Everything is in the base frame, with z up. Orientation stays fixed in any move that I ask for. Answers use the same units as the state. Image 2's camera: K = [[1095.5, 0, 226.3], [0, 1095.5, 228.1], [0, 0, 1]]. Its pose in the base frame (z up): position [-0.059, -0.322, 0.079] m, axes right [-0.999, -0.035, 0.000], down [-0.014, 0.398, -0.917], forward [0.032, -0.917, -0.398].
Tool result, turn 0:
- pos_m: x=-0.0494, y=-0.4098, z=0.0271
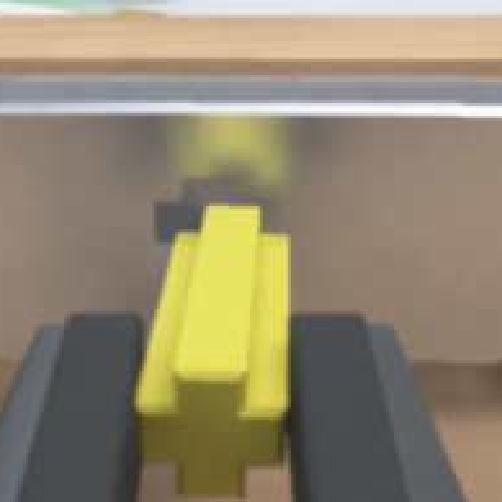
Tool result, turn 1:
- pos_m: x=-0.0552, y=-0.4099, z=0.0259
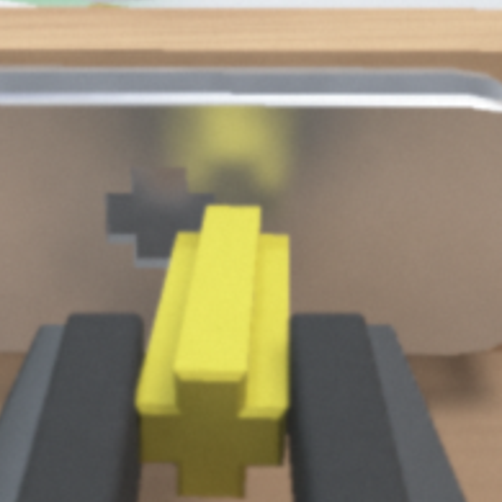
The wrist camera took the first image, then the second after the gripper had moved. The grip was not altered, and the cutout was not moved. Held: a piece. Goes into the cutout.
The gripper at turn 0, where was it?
x=-0.0494, y=-0.4098, z=0.0271
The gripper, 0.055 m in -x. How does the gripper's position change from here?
x=-0.0550, y=0.0000, z=0.0000
